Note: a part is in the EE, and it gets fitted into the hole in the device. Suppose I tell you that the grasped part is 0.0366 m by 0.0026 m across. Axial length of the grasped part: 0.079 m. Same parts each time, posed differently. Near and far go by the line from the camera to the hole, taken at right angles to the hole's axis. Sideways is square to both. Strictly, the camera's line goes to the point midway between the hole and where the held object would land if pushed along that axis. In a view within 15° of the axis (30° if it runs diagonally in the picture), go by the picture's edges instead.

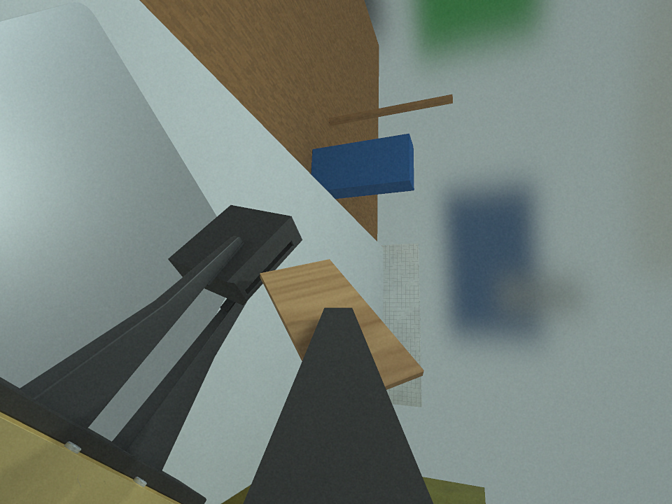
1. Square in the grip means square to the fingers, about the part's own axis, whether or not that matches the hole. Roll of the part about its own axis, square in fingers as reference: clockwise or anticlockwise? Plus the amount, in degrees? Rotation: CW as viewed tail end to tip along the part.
anticlockwise, 2°

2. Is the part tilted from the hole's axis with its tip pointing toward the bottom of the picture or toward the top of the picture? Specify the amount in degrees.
up, 23°

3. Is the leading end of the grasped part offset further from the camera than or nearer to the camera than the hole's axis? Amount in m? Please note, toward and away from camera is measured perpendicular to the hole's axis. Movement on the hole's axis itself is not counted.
further, 0.0018 m

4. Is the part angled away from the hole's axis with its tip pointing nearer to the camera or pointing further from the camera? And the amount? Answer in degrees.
further, 18°

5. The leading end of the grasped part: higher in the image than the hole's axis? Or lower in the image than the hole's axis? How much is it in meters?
higher, 0.0033 m
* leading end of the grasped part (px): (296, 267)

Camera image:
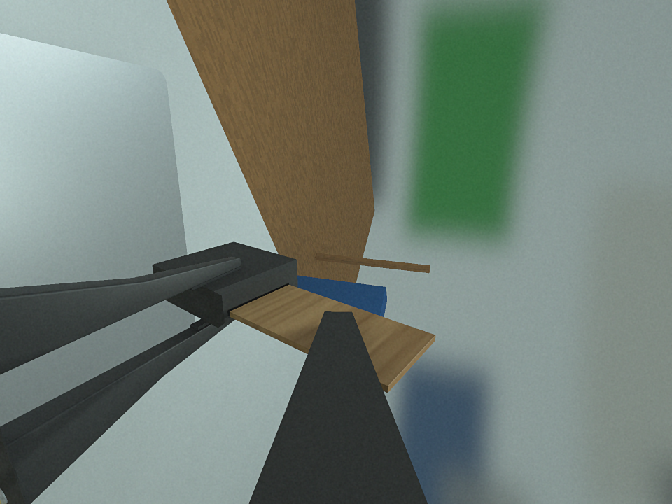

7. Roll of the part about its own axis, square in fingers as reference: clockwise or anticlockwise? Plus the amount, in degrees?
0°

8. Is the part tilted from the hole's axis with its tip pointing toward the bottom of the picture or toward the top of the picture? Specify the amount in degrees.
0°

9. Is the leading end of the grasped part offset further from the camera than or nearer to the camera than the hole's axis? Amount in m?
0.0000 m

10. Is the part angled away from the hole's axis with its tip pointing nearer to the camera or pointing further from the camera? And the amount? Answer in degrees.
0°

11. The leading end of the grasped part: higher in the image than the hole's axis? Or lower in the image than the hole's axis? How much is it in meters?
0.0000 m
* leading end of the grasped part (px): (261, 299)

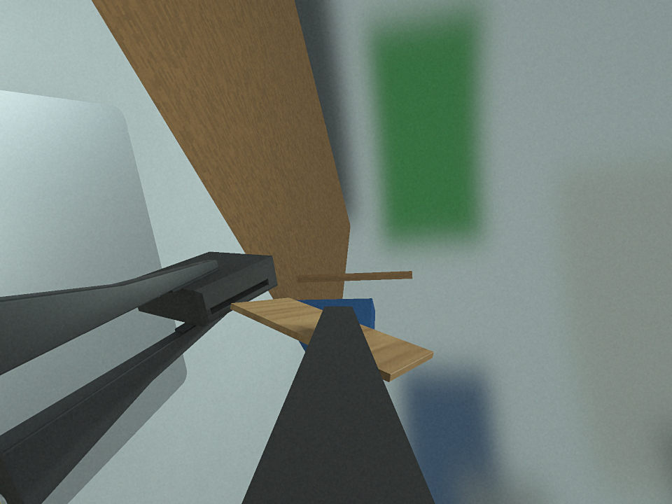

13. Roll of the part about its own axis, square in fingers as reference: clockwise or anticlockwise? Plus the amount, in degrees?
clockwise, 17°

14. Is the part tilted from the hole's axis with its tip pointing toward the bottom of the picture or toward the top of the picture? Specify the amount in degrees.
up, 9°

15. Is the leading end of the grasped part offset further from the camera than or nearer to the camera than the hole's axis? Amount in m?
further, 0.0026 m

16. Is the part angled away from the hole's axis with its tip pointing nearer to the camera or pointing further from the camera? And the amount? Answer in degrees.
further, 1°

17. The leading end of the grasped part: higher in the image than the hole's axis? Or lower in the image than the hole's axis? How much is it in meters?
lower, 0.0018 m
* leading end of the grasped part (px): (261, 302)

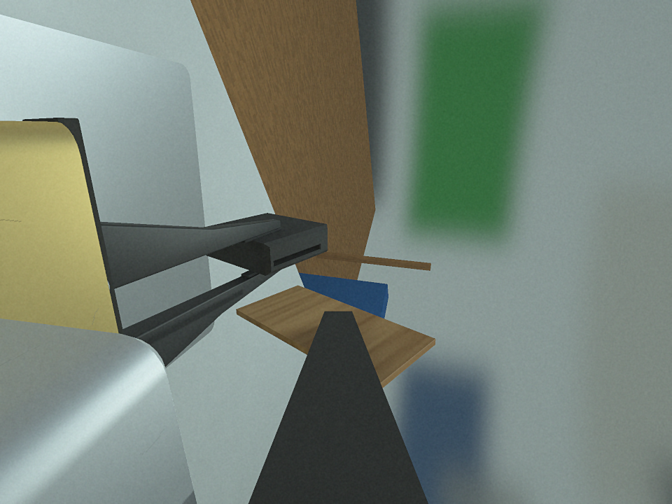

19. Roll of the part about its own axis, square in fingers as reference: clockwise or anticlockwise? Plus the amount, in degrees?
0°

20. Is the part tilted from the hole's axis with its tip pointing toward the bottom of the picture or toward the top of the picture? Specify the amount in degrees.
up, 2°

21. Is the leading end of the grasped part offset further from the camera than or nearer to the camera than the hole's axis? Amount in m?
nearer, 0.0205 m

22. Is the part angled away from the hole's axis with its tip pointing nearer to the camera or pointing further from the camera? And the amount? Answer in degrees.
further, 6°

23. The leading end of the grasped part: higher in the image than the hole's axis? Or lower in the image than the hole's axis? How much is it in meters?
lower, 0.0262 m
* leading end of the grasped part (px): (269, 298)

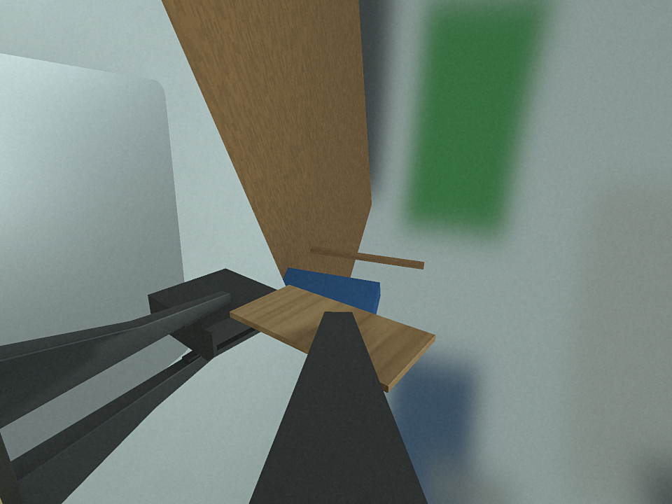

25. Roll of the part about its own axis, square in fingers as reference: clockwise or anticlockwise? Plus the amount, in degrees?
0°

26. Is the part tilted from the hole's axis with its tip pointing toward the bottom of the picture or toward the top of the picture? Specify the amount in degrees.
down, 2°

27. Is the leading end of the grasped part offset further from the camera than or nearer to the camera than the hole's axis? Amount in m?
nearer, 0.0156 m

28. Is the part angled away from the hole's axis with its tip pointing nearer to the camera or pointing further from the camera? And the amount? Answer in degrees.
further, 2°

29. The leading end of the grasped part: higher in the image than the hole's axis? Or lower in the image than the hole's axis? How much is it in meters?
higher, 0.0168 m
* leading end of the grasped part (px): (261, 299)

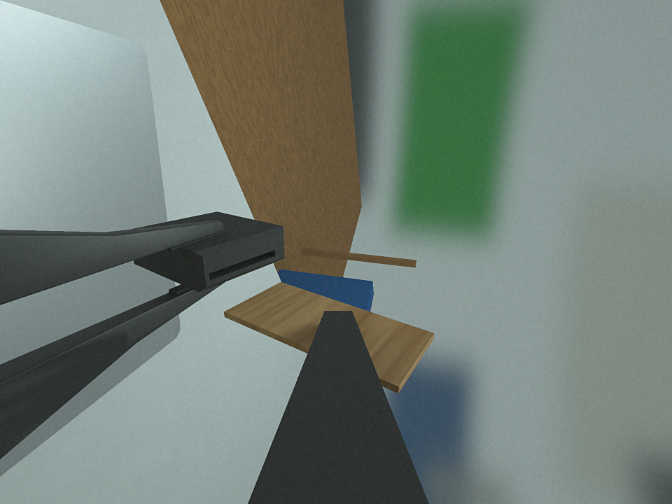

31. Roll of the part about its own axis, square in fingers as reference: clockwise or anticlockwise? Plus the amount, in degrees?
0°

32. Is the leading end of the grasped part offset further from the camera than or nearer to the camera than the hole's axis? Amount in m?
further, 0.0101 m

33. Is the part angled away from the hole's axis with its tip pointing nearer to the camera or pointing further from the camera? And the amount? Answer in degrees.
nearer, 4°

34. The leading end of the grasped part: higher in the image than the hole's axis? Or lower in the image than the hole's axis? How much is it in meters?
lower, 0.0126 m
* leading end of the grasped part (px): (254, 297)

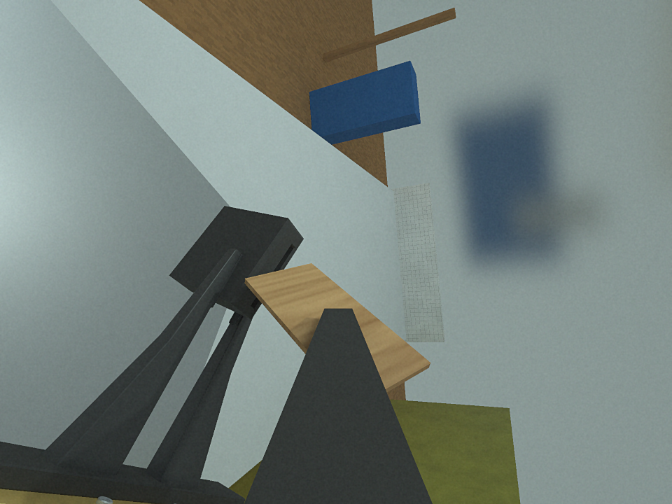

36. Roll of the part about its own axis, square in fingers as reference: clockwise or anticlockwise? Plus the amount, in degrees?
clockwise, 2°

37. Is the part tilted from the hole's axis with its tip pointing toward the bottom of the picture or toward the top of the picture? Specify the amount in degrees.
up, 18°

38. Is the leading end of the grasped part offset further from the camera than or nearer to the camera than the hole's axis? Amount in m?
nearer, 0.0019 m

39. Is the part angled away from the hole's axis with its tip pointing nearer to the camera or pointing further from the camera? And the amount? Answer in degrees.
further, 6°

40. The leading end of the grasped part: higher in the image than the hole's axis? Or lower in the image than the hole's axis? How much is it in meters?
higher, 0.0025 m
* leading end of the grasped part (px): (279, 272)
